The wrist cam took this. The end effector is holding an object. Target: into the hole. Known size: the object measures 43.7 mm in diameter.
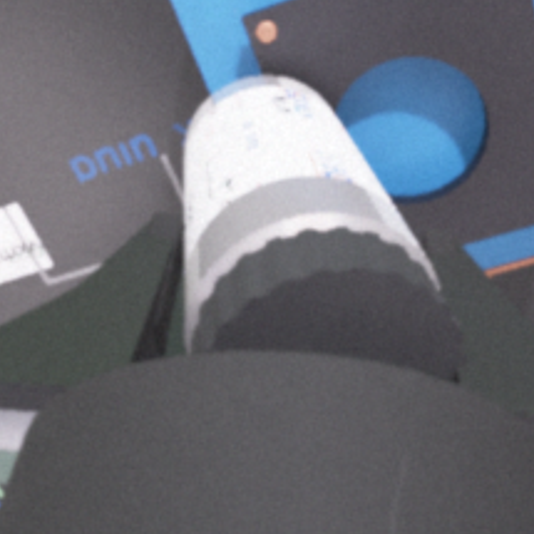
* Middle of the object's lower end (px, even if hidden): [263, 149]
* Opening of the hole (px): [410, 134]
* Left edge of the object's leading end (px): [192, 158]
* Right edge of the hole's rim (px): [489, 130]
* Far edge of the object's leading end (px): [269, 212]
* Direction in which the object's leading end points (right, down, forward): [-0.17, -0.40, 0.90]
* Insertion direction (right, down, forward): [0.02, -0.40, 0.92]
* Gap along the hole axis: 6.4 mm
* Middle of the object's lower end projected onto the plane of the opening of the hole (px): [265, 141]
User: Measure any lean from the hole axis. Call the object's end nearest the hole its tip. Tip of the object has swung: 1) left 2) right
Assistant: 1
